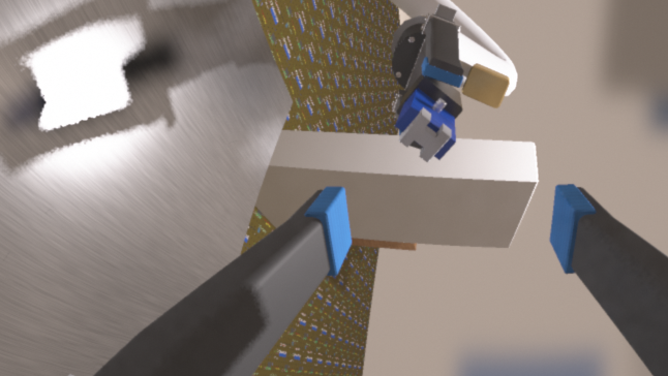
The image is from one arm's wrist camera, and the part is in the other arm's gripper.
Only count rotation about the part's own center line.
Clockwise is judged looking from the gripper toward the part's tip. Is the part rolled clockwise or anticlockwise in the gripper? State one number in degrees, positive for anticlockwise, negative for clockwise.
18
